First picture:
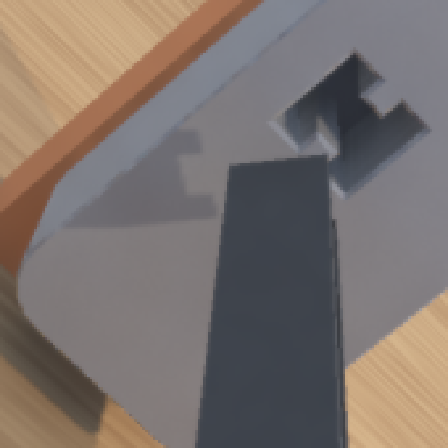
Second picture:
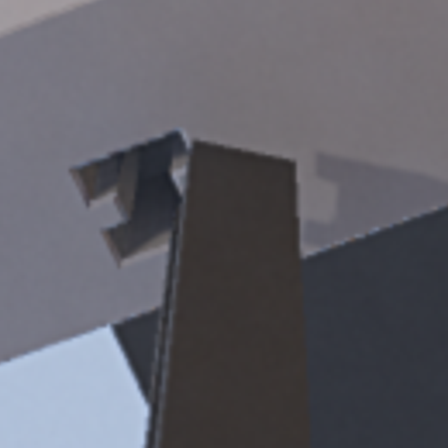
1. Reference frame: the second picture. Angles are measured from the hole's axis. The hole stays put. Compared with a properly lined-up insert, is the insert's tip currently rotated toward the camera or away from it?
The tip is rotated 2° away from the camera.

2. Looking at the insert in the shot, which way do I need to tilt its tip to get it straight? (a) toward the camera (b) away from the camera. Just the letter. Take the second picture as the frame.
a

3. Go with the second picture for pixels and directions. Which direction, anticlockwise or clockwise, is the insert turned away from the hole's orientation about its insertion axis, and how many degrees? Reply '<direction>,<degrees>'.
clockwise,35

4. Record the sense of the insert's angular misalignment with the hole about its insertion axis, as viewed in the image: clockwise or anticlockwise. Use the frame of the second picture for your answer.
clockwise

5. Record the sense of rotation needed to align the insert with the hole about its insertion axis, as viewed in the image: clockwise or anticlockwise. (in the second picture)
anticlockwise

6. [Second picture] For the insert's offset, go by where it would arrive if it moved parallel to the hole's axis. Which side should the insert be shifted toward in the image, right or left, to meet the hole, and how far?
Left, 10.3 mm

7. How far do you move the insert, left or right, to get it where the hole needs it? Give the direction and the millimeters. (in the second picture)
10.3 mm left

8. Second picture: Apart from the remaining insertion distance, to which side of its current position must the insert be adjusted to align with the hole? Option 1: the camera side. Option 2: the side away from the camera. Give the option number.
2

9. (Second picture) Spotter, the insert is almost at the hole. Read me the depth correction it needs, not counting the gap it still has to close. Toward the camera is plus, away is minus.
-5.7 mm

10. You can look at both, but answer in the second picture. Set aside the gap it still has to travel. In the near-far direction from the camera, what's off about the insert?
It's too near the camera.
